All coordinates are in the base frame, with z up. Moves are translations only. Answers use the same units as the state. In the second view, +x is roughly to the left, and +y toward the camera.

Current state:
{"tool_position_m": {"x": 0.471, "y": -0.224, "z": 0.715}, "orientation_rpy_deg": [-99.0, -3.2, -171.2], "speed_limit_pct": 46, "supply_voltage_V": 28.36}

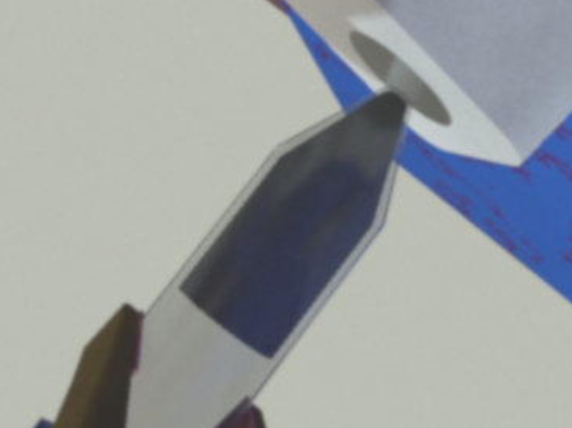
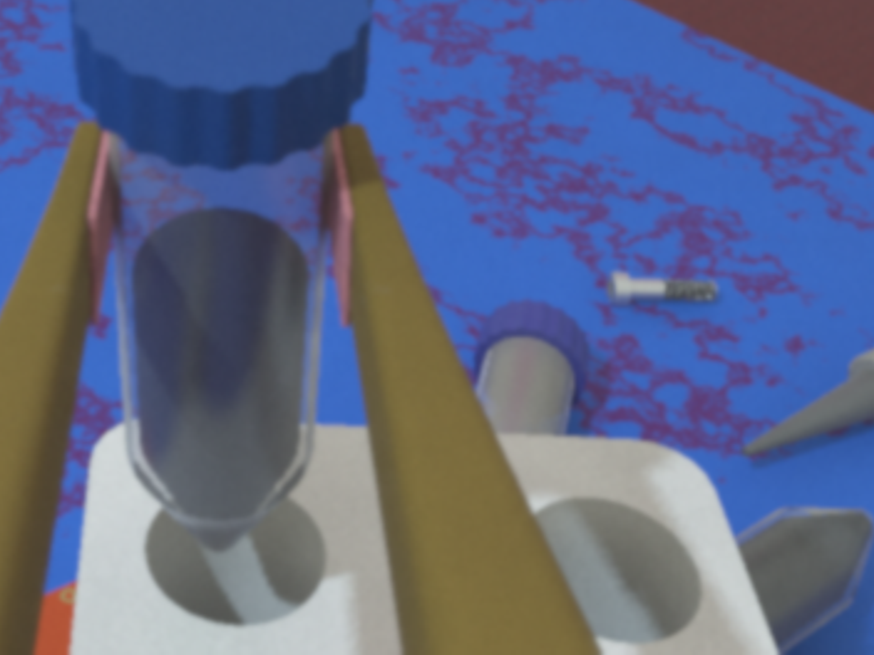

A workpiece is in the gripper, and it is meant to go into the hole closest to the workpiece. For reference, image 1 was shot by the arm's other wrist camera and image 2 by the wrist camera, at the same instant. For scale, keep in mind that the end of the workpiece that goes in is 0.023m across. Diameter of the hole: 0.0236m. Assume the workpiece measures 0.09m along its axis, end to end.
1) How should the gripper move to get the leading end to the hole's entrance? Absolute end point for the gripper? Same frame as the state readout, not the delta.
{"x": 0.469, "y": -0.223, "z": 0.713}
